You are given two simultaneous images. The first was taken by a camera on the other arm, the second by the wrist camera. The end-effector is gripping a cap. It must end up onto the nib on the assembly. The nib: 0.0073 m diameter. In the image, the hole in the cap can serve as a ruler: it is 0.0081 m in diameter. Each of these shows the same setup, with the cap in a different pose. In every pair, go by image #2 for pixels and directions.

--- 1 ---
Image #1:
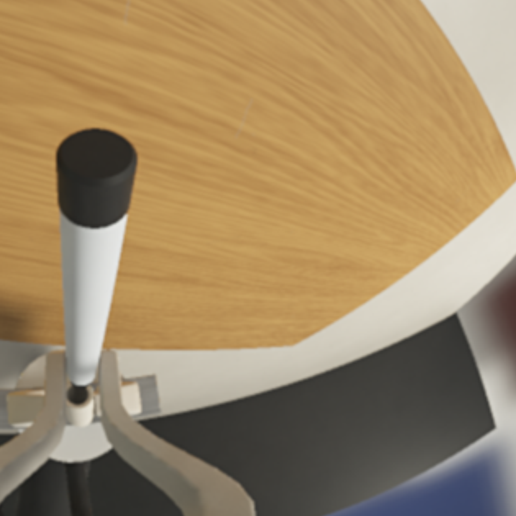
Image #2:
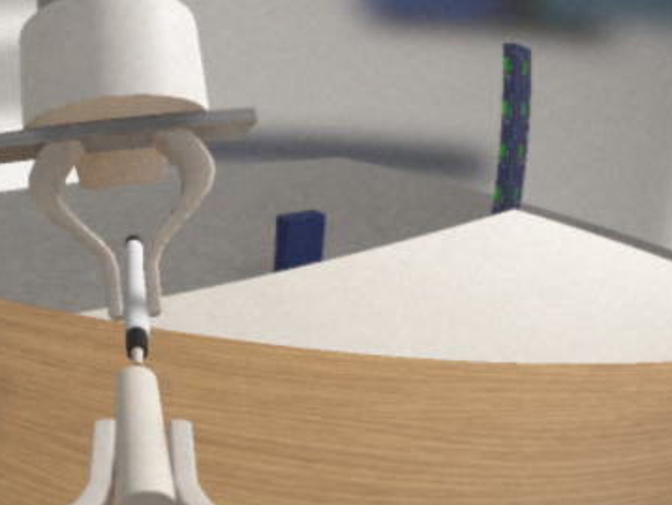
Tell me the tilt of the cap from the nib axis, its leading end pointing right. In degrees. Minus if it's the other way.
-2

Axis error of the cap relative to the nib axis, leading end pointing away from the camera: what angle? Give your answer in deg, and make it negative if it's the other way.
+2

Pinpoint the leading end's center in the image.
[135, 383]

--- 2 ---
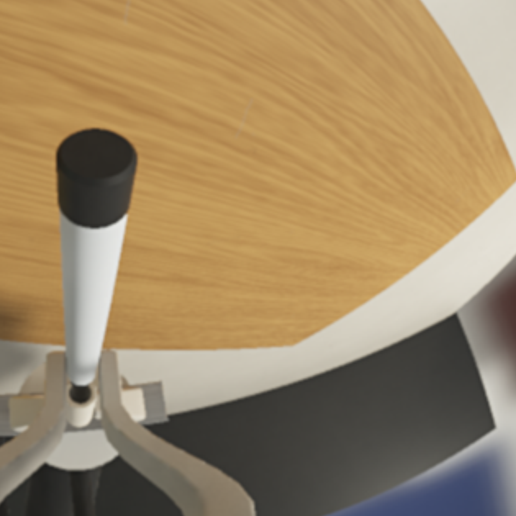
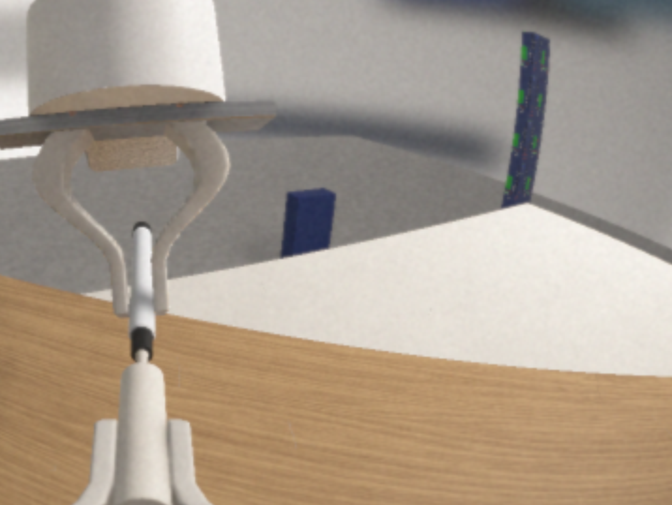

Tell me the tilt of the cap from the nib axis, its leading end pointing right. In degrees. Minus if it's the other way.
0

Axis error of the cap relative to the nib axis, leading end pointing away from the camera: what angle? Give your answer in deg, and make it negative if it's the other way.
+2

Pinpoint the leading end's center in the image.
[142, 378]

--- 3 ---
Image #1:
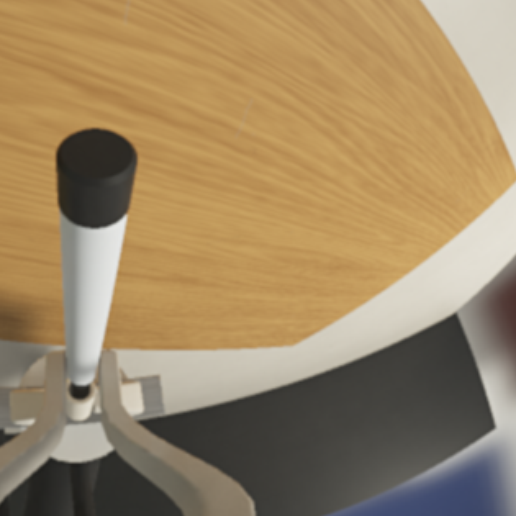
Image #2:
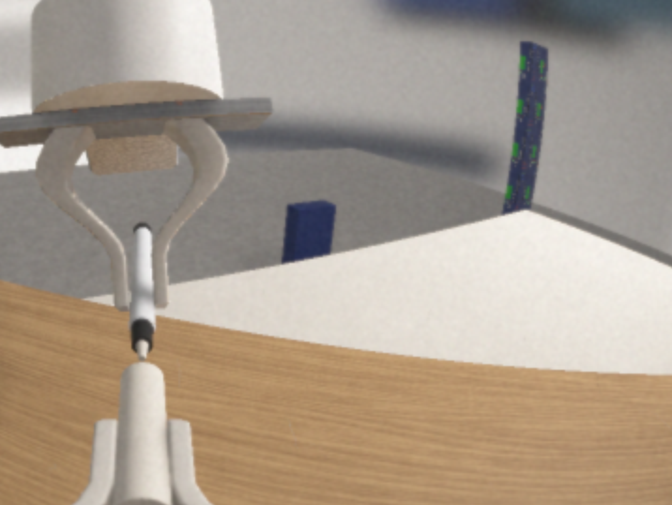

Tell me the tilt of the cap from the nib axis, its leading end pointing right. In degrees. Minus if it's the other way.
0

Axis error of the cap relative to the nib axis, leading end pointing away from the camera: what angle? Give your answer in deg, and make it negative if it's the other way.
0

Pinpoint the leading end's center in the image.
[142, 378]

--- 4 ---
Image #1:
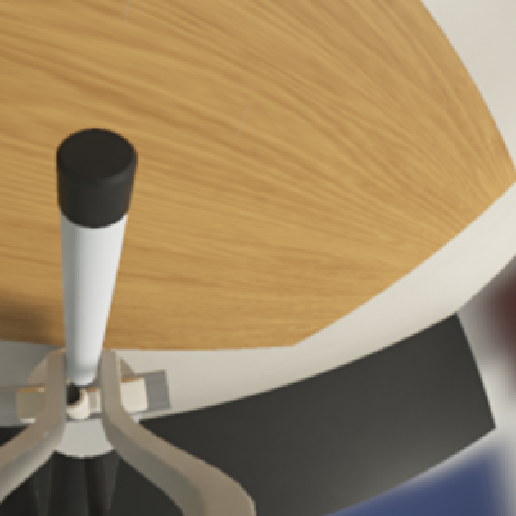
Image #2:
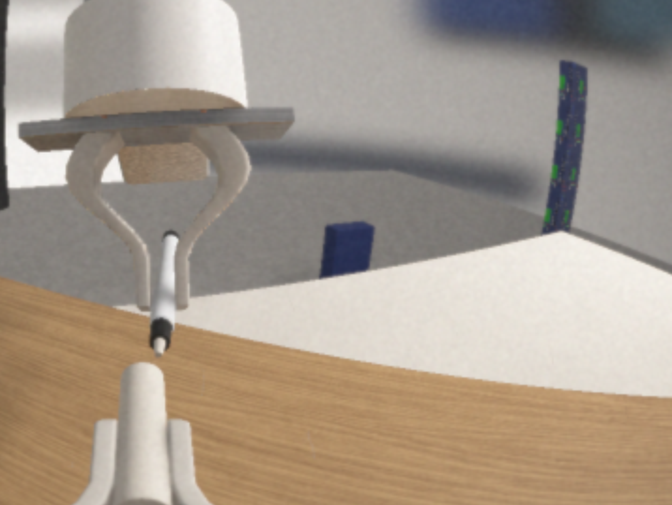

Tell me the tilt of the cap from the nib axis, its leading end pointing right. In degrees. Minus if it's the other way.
-5

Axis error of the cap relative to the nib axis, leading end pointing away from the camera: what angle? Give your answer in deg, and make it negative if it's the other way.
-2

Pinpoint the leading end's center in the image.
[142, 378]

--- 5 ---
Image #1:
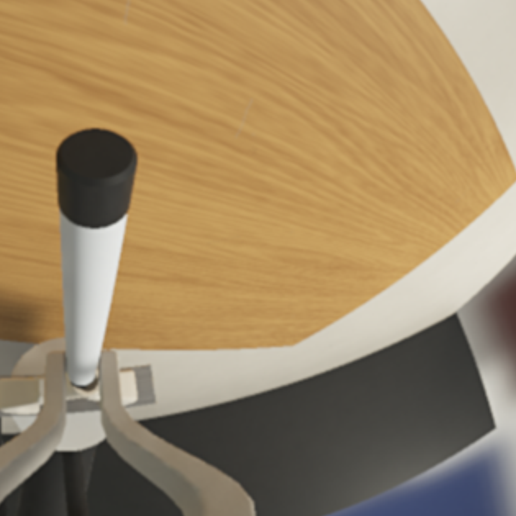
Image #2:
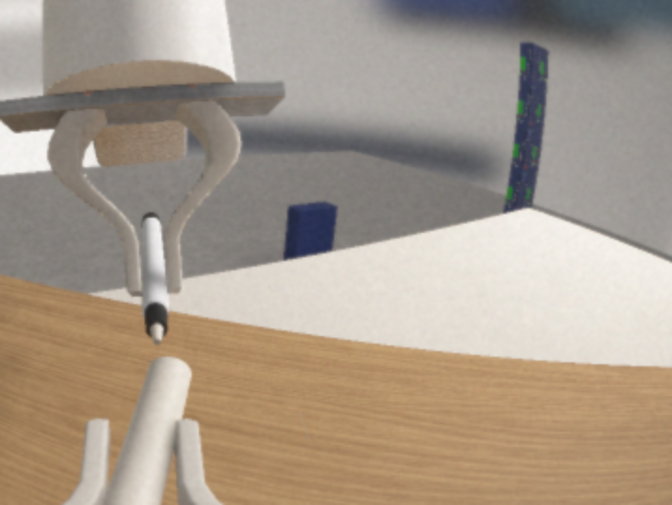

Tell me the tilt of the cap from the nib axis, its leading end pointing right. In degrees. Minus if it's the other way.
+14

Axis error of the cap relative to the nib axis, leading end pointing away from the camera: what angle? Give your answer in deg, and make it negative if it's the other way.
-9

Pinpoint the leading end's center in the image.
[169, 371]
